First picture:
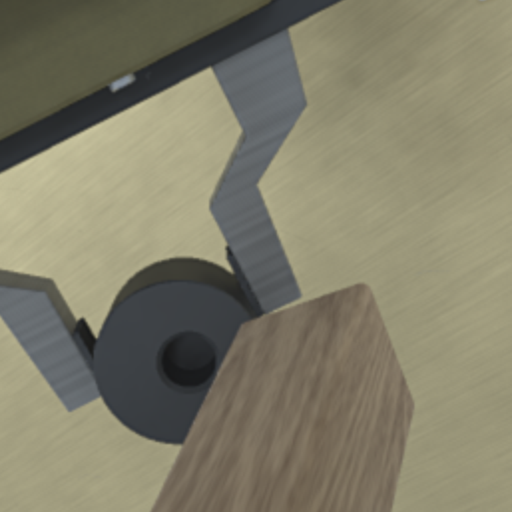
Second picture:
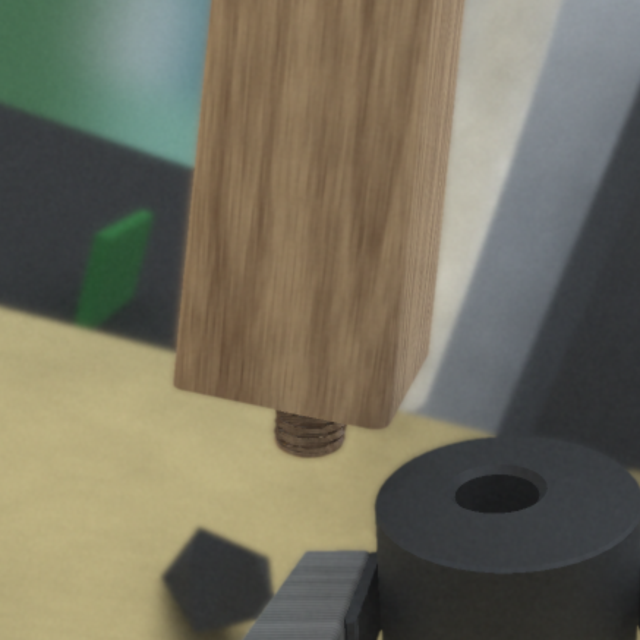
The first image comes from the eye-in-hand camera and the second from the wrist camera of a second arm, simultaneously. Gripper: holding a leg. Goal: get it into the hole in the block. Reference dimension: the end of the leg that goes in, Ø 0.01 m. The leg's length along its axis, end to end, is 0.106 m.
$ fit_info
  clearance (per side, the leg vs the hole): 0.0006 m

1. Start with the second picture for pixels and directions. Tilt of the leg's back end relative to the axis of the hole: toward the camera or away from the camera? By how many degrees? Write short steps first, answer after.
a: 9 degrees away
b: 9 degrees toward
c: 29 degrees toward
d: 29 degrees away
If it were straight, the leg would be seen about 67° from end-on
It's seen about 58° from end-on
Its back end leans 67 - 58 = 9° toward the camera, so its leading end points away from the camera
=> b

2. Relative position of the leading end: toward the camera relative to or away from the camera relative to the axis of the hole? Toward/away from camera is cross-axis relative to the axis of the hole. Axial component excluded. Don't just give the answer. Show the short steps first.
The second picture: leading end at (309, 440), hole at (497, 487)
The first picture: leading end at (332, 349), hole at (188, 362)
Let g be the gap along the axis, d the offset away from the second picture's camera, and s the offset to the right in the second picture
s ≈ -25.0 mm
In the second picture it looks 7.2 mm out along the axis: 0.88 g + 0.47 d + 0.07 s = 7.2
In the first picture it looks 28.4 mm across the axis (right is positive): 0.7 d - 0.72 s = 28.4
Solving: g = 2.2 mm, d = 14.9 mm
=> away

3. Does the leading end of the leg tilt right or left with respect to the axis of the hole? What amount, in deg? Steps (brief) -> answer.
Leading end at (309, 440)
50 mm back along its center line: (345, 81)
If it were straight, that would be at (280, 74)
The difference has a component of 70.5 px right
At about 8.56 px/mm, that's 70.5 / 8.56 = 8.2 mm
Its back end leans asin(8.2 / 50) = 9° that way, so its leading end points left
=> left, 9 degrees
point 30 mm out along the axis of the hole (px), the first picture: (182, 419)
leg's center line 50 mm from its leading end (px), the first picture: (298, 447)
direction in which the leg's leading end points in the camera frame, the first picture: [0.15, -0.16, 0.97]
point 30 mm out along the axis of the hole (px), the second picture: (495, 262)
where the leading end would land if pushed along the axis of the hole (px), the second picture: (310, 454)
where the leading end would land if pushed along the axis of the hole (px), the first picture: (331, 346)
